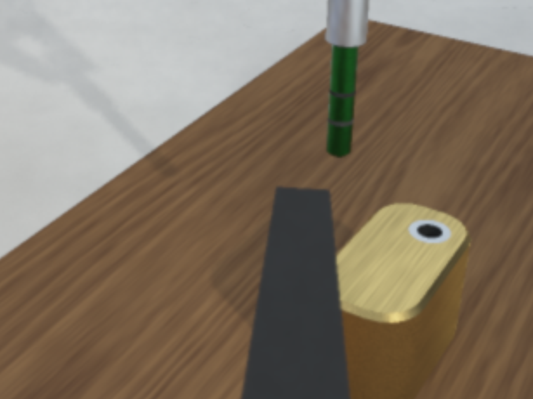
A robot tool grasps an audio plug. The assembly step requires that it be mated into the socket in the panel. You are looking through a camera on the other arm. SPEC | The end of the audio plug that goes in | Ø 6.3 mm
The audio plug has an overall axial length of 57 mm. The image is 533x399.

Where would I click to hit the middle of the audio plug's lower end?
[338, 153]
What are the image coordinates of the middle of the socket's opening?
[429, 231]
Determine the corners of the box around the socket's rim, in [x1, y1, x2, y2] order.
[416, 224, 442, 238]
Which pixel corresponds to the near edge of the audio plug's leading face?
[337, 157]
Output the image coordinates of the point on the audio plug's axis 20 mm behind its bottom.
[343, 79]
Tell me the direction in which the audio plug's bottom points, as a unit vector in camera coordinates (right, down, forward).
[-0.04, 0.90, 0.44]
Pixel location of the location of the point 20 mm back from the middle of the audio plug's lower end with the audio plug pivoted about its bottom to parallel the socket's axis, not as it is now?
[344, 80]
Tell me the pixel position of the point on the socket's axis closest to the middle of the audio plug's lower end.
[440, 157]
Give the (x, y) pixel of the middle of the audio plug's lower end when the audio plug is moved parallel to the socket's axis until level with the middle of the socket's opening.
[332, 228]
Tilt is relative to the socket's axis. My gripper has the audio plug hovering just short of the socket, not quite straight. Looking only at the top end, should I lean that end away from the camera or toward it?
Toward the camera.
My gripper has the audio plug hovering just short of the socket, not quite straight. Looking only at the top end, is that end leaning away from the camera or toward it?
Away from the camera.
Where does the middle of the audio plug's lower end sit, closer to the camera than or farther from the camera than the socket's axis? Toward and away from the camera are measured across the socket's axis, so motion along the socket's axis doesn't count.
Closer
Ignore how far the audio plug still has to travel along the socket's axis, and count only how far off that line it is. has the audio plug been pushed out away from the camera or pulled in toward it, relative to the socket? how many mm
pulled in toward the camera, 4.0 mm
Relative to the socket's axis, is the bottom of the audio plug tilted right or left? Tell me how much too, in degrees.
1° right
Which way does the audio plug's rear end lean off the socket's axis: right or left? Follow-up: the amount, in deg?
1° left
